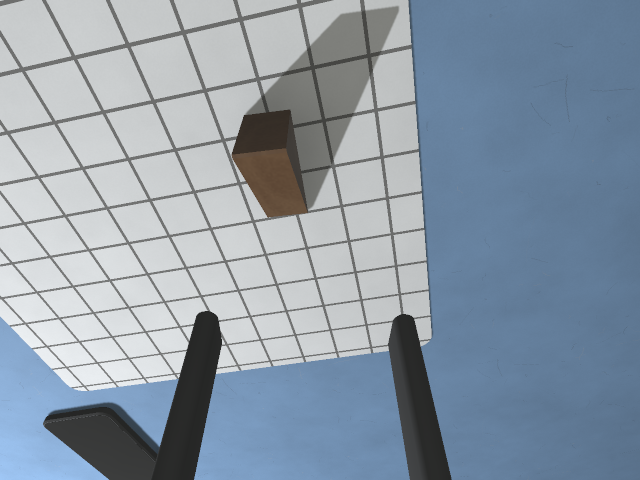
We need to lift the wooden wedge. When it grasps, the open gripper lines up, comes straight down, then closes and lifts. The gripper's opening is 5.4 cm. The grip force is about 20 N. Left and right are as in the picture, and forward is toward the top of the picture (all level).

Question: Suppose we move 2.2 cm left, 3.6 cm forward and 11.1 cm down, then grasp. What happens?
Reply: A finger catches its edge, and pushes it aside.

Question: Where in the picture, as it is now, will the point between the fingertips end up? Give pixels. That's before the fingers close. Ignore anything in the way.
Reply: (259, 91)

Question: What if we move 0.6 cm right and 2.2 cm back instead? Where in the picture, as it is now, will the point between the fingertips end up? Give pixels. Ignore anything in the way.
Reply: (322, 369)

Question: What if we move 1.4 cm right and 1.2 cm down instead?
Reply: (348, 301)
